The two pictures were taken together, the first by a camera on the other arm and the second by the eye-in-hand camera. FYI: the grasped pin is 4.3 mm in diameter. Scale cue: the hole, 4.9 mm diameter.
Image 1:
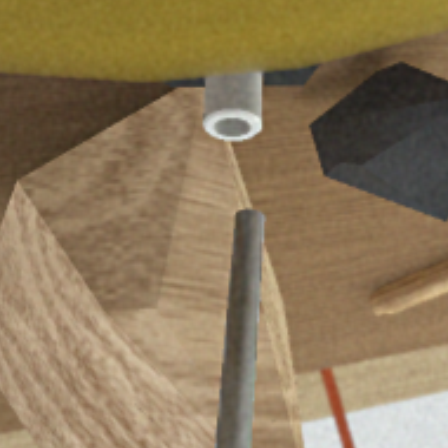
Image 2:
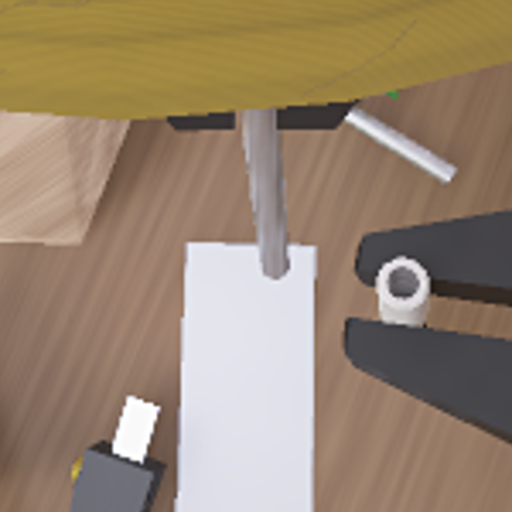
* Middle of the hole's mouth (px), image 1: [232, 127]
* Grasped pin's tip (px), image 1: [250, 216]
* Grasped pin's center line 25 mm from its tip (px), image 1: [236, 405]
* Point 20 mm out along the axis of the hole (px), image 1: [229, 284]
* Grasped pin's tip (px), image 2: [275, 265]
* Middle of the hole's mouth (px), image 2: [402, 282]
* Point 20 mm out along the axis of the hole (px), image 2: [401, 243]
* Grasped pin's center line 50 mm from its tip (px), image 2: [260, 118]
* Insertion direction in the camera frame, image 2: [0.13, 0.48, 0.87]
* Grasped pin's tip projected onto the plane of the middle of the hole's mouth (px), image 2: [277, 272]
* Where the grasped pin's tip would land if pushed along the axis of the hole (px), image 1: [250, 191]

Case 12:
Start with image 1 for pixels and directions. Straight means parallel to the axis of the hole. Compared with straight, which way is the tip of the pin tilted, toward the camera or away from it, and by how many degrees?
Away from the camera, 3°

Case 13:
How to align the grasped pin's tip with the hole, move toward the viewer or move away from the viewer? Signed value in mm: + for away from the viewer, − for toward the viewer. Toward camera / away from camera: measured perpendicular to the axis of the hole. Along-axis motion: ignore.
-18.5

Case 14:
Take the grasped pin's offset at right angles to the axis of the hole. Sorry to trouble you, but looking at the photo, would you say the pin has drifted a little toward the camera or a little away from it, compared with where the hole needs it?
away

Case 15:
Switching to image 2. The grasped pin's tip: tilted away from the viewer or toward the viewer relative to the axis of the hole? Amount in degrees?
Toward, 2°
